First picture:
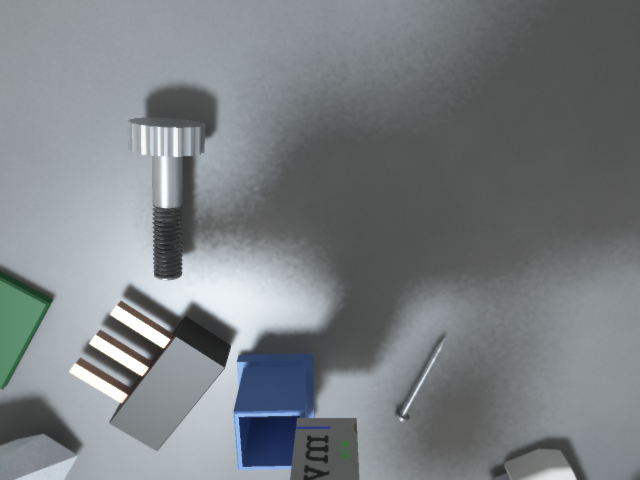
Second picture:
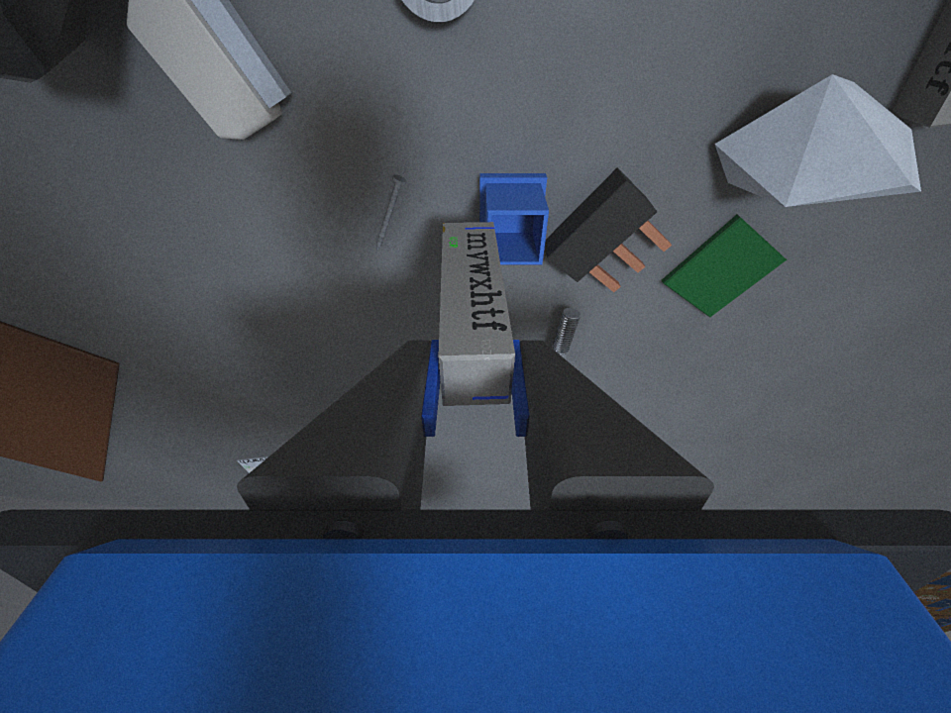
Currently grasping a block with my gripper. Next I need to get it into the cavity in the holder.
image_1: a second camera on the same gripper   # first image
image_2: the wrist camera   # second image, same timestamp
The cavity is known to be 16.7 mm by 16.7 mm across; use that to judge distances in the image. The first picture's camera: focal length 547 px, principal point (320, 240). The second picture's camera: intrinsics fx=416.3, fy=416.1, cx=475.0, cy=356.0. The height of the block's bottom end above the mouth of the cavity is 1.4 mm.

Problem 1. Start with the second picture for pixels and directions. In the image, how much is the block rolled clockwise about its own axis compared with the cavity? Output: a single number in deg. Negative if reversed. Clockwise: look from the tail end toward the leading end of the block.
0
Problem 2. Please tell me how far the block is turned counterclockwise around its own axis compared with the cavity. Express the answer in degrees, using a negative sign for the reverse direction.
0
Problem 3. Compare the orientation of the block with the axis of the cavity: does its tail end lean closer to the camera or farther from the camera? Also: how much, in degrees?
0 degrees
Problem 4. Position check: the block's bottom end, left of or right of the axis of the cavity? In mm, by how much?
Left, 15.7 mm
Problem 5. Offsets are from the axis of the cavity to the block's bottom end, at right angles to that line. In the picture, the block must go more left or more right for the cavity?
More right
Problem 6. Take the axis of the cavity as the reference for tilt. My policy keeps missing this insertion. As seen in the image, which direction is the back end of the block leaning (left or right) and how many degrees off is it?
Right, 2 degrees
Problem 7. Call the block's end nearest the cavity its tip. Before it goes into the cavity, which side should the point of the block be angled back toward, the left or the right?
It should be angled back toward the right.
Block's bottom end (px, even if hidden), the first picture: (327, 440)
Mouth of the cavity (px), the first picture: (270, 441)
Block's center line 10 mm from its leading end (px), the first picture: (326, 466)
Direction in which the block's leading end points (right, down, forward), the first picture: [0.03, -0.32, 0.95]
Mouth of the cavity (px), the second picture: (516, 239)
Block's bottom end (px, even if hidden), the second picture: (468, 244)
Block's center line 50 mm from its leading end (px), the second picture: (474, 345)
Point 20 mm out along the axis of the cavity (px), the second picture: (520, 271)
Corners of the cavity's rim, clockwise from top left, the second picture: (491, 215), (544, 215), (538, 261), (490, 261)
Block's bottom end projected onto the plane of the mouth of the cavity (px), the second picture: (468, 242)
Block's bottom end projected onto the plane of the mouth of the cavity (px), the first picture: (327, 437)
